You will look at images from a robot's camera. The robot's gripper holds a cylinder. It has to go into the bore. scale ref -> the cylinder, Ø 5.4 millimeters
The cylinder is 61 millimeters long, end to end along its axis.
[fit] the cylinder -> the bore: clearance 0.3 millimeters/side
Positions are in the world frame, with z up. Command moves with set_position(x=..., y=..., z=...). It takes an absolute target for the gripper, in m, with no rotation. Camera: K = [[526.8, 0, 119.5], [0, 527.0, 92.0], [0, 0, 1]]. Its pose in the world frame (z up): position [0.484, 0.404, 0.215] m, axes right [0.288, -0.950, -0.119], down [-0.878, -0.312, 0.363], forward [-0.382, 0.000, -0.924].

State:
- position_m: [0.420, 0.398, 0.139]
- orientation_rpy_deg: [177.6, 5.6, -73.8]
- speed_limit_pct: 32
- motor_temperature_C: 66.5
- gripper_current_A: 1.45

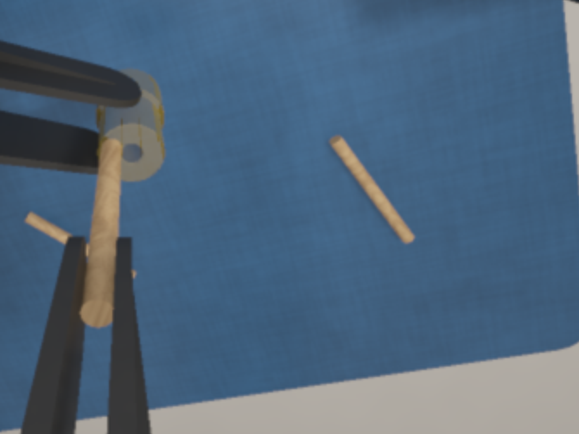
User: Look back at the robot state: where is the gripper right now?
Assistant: [0.420, 0.398, 0.139]

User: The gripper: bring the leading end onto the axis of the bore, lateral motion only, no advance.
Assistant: set_position(x=0.418, y=0.392, z=0.138)
